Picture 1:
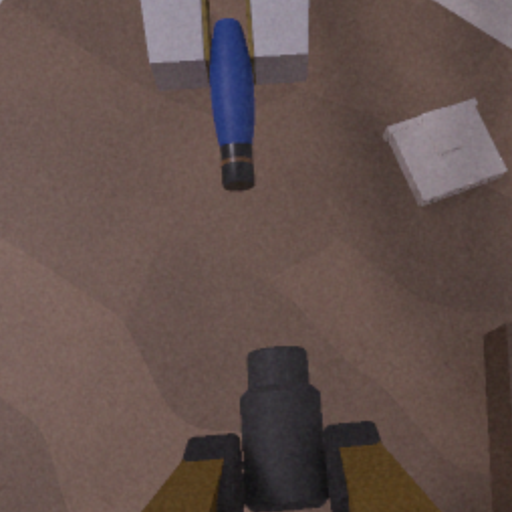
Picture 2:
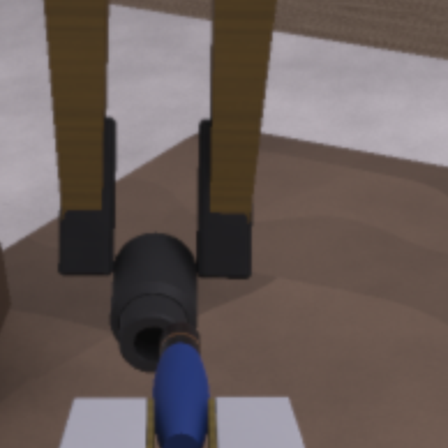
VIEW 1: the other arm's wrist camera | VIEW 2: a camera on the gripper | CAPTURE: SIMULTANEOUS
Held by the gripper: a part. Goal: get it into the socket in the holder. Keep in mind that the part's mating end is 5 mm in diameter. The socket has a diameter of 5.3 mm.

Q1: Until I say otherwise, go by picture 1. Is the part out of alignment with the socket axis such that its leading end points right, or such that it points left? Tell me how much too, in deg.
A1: 0.4° right
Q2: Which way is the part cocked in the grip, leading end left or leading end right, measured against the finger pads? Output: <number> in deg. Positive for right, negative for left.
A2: 0.0
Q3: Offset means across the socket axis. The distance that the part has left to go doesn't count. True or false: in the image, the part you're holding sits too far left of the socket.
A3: True
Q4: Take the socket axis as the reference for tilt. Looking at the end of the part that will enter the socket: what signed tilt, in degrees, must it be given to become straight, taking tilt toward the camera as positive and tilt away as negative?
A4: 2.9°
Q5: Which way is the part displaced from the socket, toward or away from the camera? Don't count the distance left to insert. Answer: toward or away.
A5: toward
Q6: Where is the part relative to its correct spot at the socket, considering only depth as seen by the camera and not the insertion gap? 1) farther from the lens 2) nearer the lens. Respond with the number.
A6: 2
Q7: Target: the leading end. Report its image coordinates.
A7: [238, 186]
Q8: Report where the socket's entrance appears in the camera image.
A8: [276, 351]
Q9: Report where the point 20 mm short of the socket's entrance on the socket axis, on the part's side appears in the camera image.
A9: [268, 233]
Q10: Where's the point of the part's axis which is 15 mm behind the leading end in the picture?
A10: [232, 96]
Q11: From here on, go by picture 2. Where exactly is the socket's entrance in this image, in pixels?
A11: [152, 344]
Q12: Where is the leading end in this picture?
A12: [180, 339]
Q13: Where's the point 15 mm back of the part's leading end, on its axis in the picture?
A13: [180, 396]
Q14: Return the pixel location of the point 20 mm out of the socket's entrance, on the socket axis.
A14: [150, 421]
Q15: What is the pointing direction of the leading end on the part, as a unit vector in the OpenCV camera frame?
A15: [0.01, -0.34, 0.94]
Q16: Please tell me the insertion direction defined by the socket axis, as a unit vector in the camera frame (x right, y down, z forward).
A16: [0.02, -0.38, 0.92]
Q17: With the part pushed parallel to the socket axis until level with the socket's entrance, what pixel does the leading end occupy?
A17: [180, 255]
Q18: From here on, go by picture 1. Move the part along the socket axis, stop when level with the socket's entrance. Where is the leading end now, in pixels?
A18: [248, 336]
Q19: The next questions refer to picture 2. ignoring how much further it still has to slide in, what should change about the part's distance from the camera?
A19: make it farther
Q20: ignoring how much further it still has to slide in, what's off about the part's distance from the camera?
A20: it's too close
